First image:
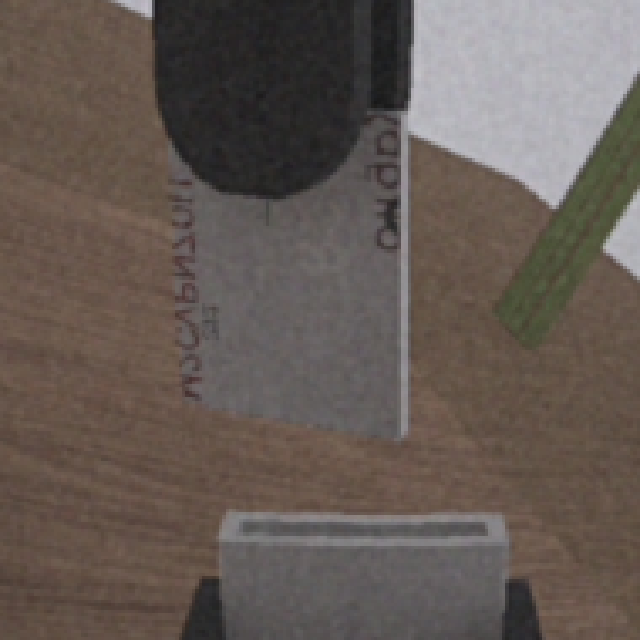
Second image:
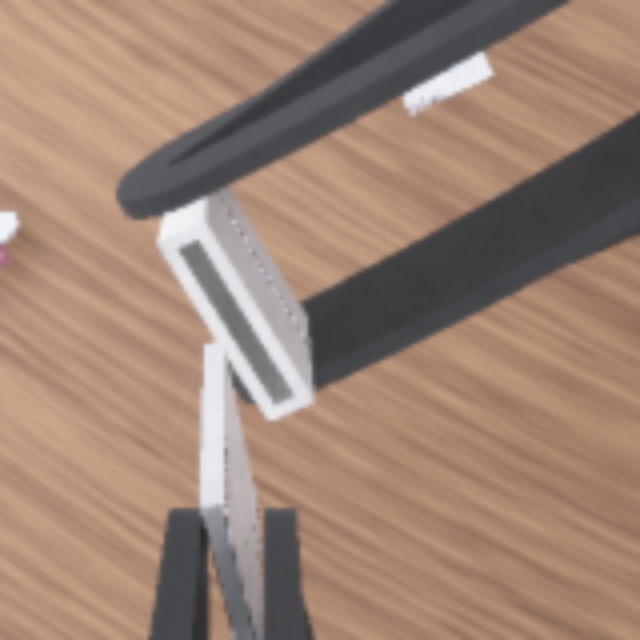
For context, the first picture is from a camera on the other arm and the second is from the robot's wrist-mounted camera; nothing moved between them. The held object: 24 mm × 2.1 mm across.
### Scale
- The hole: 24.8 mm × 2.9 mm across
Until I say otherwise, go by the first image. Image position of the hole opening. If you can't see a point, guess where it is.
(362, 529)
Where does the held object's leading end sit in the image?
(290, 418)
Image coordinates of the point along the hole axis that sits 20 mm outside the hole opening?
(361, 347)
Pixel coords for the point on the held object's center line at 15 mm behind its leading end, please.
(285, 279)
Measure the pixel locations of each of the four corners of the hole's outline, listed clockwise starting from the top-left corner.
(241, 519), (486, 521), (488, 535), (236, 533)
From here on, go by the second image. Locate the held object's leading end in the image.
(232, 429)
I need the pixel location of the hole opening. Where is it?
(237, 325)
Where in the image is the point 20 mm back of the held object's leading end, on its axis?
(234, 529)
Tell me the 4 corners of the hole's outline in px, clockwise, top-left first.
(176, 248), (198, 238), (295, 396), (275, 405)
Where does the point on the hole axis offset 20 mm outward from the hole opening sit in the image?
(234, 410)
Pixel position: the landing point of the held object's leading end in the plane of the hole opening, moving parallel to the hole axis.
(234, 385)
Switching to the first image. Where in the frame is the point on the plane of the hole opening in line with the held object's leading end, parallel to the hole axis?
(293, 508)
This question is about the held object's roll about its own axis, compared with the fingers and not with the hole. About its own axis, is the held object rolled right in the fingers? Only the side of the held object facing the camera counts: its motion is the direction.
yes
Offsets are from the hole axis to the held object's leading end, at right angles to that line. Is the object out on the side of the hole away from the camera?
Yes
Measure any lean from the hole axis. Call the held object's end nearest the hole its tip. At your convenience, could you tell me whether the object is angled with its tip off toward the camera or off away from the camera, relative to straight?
Away
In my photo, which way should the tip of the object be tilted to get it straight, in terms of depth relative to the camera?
Toward the camera
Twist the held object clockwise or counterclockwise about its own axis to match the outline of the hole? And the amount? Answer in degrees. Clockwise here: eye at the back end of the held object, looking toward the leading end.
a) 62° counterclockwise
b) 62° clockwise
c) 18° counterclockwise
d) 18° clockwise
c
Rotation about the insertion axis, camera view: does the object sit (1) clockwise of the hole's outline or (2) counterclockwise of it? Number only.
1
